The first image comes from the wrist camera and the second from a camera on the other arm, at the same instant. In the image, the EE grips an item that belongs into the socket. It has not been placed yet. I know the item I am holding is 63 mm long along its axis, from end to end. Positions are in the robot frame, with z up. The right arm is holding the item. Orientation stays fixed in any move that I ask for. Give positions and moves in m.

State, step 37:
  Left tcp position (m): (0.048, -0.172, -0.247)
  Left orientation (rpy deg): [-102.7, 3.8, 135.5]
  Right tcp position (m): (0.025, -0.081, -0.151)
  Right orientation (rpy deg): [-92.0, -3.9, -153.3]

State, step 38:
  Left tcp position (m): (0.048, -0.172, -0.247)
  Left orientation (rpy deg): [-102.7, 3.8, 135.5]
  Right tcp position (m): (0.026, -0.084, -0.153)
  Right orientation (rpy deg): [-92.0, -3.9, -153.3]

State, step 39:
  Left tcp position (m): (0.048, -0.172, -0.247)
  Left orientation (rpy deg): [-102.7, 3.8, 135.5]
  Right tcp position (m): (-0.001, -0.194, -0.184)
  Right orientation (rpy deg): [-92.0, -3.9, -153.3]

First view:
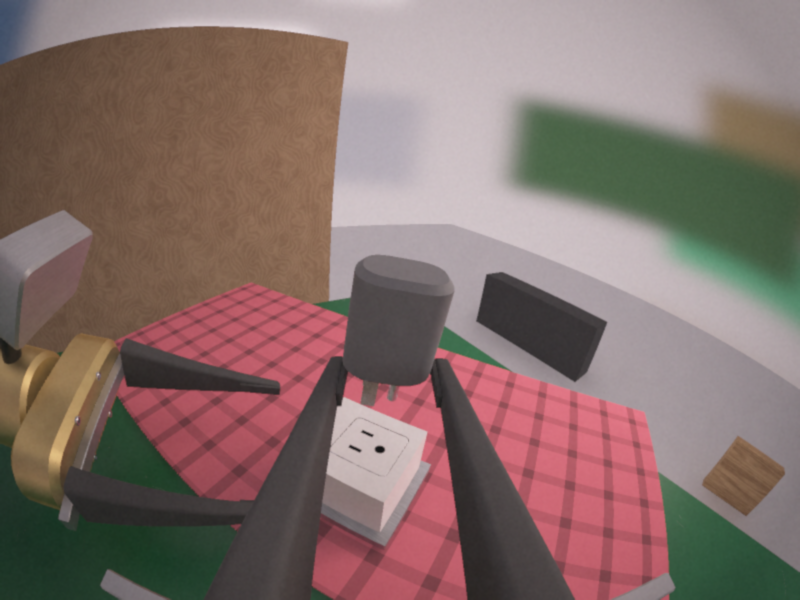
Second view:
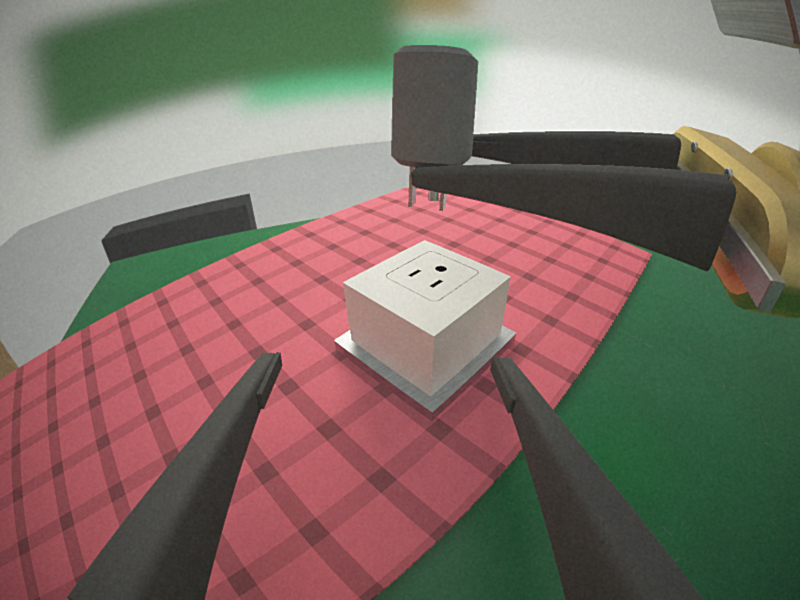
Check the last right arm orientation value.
[-92.0, -3.9, -153.3]
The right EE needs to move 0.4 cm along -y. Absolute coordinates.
(-0.001, -0.198, -0.184)
